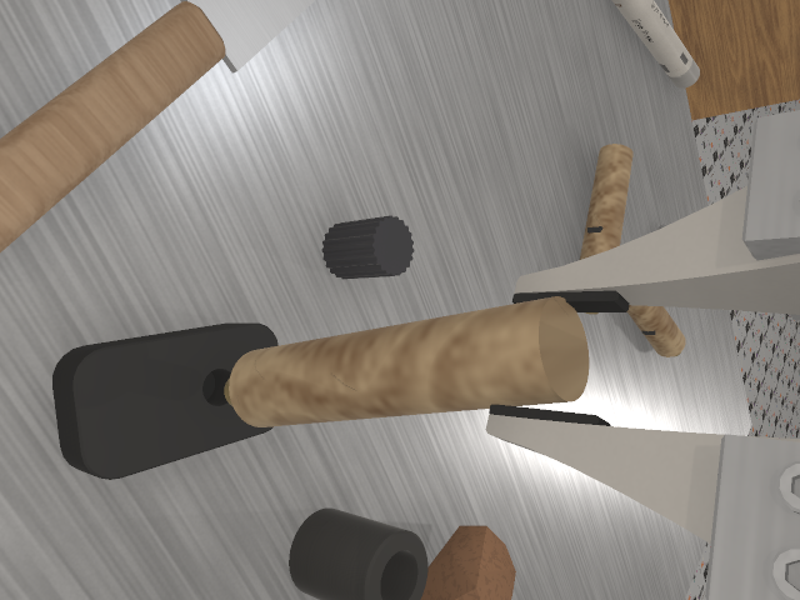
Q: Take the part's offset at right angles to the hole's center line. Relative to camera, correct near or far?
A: Near

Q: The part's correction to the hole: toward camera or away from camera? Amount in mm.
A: Toward camera, 1.9 mm.

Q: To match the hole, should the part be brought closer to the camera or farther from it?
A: Closer

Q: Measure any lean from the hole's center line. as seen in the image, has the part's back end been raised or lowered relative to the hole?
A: it's been raised.

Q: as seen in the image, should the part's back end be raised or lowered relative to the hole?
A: it should be lowered.

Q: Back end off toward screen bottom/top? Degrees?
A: Toward screen top, 9°
